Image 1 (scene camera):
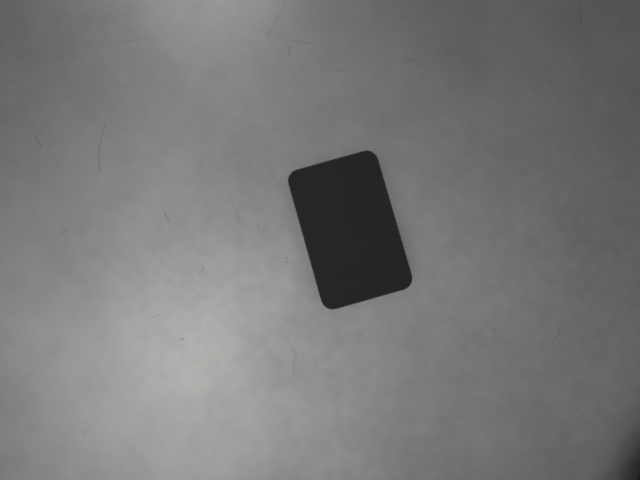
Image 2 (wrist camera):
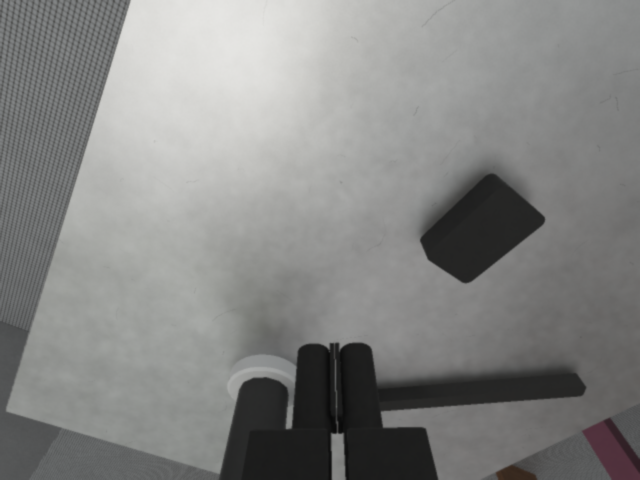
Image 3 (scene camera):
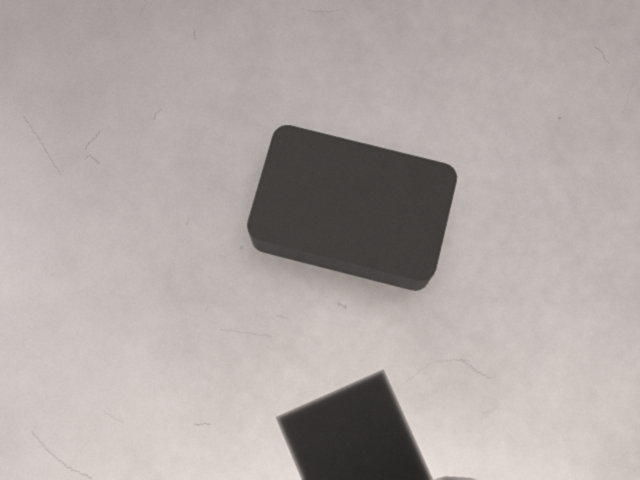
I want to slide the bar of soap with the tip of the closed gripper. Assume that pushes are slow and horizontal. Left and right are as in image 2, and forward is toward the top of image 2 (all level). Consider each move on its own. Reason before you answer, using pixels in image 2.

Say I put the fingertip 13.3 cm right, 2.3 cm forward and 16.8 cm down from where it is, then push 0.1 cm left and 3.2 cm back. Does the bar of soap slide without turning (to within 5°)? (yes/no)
Center of mass: [478, 231]
Path: [502, 154] to [489, 192]
Looking along the push, its line passes 0.1 cm left of the center of mass.
That leaves almost no lever to turn it.
Answer: yes

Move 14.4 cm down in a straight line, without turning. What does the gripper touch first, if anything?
Path of the gripper's tip: [334, 351] to [329, 194]
Height above the table: 17.7 cm to 3.3 cm
Nothing is in the way.
Answer: Nothing

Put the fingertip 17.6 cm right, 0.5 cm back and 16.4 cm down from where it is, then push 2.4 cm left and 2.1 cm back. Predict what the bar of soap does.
Center of mass: [478, 231]
Path: [548, 189] to [510, 212]
Looking along the push, its line passes 0.1 cm left of the center of mass.
That leaves almost no lever to turn it.
Answer: It slides along with almost no turn.

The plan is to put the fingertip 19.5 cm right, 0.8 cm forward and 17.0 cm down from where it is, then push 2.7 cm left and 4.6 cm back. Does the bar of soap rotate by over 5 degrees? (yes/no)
Center of mass: [478, 231]
Path: [574, 172] to [521, 222]
Looking along the push, its line passes 3.0 cm left of the center of mass.
Pushing on the left turns it clockwise.
Answer: yes

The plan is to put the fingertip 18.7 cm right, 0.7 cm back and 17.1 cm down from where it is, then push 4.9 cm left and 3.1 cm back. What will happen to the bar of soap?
Center of mass: [478, 231]
Path: [556, 188] to [486, 221]
The line of the push goes through the center of mass.
That leaves almost no lever to turn it.
Answer: It slides along with almost no turn.
